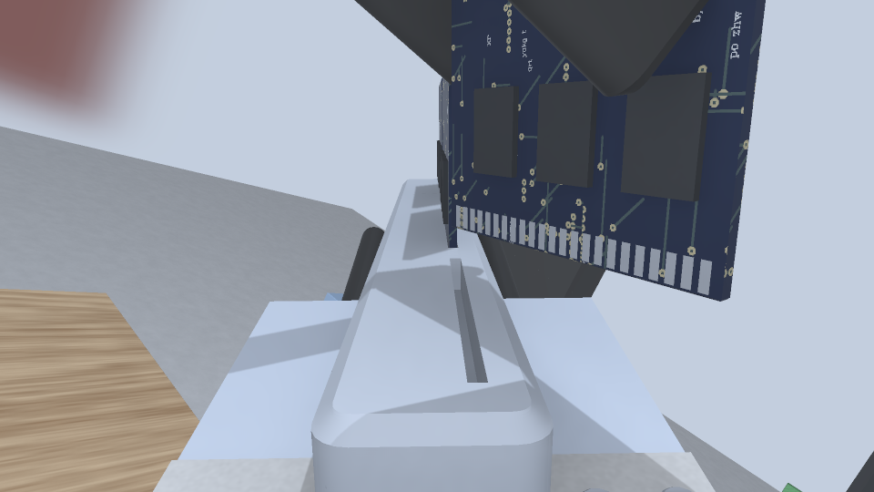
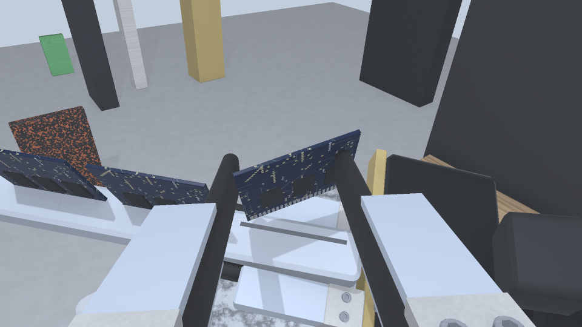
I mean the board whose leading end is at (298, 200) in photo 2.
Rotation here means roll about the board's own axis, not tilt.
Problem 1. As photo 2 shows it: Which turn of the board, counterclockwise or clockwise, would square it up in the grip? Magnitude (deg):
clockwise, 19°
